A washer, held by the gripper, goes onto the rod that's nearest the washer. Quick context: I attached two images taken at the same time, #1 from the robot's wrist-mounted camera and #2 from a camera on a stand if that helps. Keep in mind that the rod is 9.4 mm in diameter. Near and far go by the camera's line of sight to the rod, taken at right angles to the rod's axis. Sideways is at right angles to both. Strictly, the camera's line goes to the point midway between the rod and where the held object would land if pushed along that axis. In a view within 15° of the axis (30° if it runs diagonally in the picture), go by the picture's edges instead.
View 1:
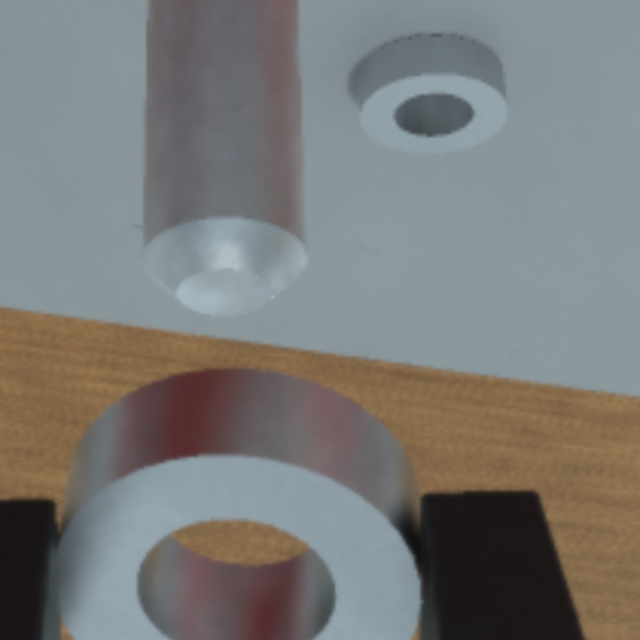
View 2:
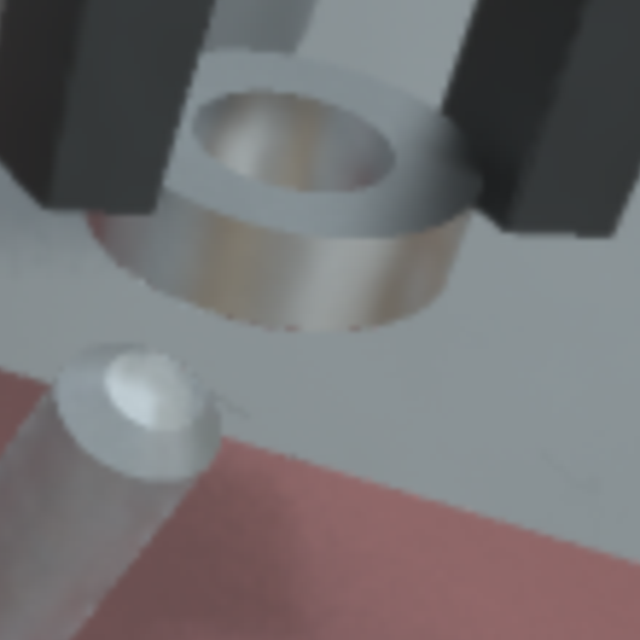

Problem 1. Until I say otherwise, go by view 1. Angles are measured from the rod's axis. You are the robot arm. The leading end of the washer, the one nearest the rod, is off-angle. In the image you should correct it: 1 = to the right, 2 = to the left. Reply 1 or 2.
2
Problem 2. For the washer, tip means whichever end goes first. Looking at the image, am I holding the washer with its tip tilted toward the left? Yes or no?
No
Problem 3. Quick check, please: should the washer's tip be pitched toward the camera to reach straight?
Yes
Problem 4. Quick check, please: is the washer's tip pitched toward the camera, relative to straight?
No
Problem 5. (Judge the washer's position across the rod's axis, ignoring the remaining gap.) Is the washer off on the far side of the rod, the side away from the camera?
No
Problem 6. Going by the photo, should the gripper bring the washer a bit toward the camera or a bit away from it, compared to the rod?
A bit away from the camera, 1.5 mm.
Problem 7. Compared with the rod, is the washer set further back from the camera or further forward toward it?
Further forward
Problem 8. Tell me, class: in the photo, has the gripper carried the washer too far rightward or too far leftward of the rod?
It has carried it too far rightward.
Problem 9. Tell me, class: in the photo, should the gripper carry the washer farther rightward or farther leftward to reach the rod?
It should carry it farther leftward.
